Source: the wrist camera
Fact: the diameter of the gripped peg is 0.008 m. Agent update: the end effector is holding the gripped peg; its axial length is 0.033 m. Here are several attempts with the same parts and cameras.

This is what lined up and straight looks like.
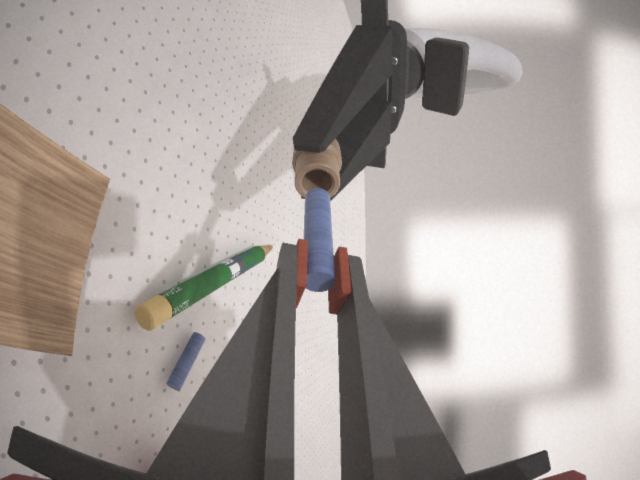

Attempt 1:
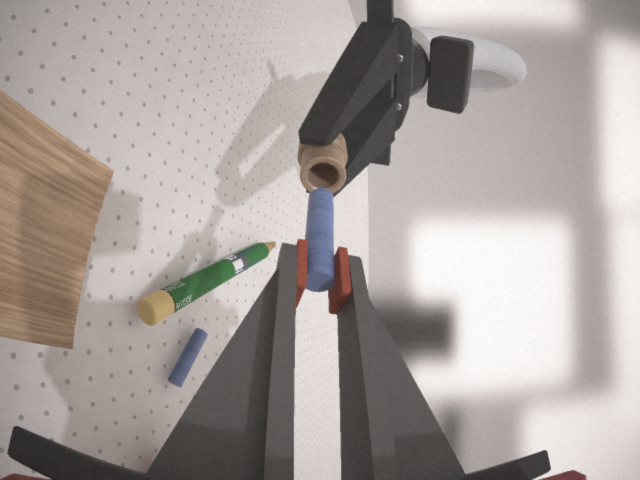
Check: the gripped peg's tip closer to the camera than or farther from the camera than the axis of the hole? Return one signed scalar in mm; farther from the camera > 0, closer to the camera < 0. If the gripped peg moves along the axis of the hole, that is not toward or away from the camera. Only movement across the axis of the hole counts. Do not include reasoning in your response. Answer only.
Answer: 2.1

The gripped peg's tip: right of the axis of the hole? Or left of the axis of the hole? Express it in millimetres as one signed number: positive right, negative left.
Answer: -0.7

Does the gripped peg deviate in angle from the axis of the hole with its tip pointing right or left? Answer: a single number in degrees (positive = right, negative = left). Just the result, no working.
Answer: 2

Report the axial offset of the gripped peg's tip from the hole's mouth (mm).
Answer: 9.1 mm

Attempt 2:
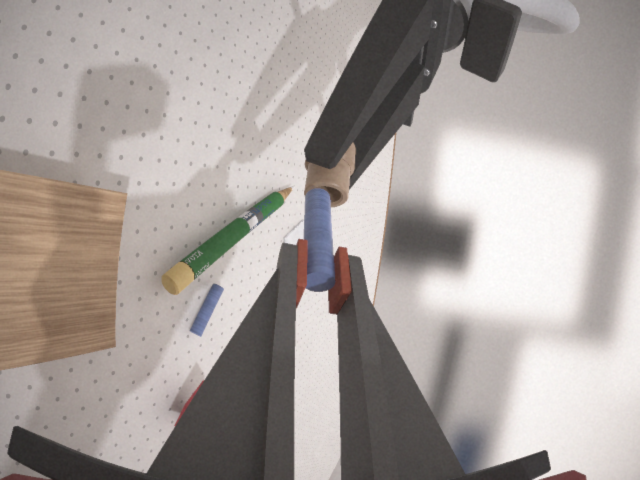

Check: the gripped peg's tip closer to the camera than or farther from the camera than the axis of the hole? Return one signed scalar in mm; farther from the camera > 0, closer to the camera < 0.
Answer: -7.3

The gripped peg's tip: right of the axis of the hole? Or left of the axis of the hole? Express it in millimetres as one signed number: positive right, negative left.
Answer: -2.7

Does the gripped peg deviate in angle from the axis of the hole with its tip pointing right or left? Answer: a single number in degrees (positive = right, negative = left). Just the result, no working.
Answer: -5

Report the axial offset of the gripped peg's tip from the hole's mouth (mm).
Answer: 6.2 mm

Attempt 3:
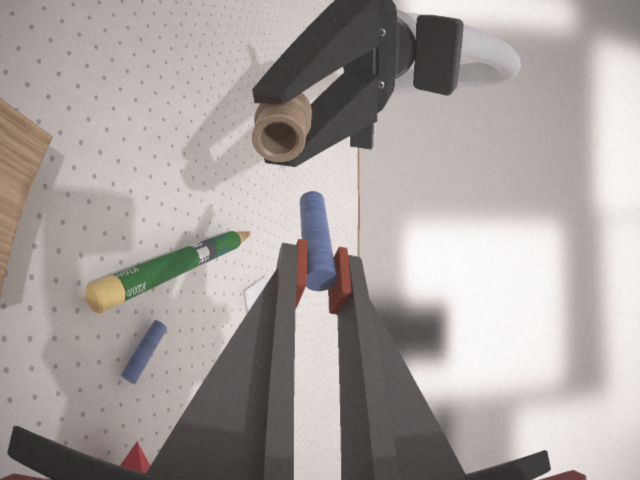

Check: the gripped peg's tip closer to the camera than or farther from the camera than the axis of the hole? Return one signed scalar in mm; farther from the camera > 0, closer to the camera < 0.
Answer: 19.8

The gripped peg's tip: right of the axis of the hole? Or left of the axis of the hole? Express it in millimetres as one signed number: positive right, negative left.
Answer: 11.8

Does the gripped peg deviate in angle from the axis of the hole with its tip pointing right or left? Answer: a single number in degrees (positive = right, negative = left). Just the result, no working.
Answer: -3

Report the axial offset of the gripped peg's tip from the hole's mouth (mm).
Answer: 2.2 mm

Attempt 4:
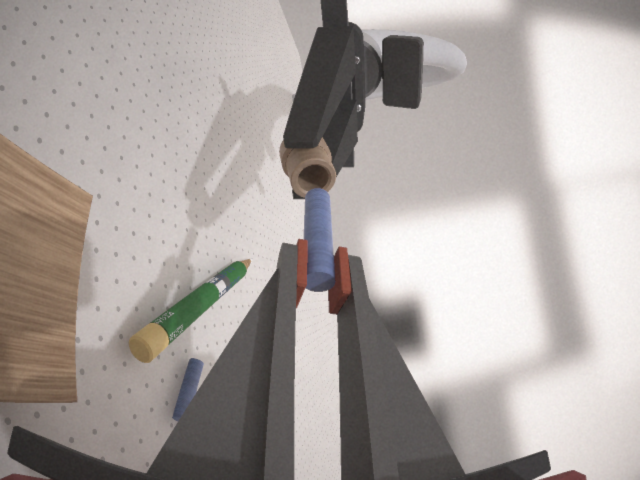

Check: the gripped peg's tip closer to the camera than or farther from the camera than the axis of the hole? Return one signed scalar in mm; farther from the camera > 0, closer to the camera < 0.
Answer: 2.3

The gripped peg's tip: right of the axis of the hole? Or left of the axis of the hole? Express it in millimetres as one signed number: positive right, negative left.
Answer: -1.0

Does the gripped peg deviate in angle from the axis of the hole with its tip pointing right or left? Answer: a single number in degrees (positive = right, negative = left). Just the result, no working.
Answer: 11

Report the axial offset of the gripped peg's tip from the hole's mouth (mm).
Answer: 7.5 mm
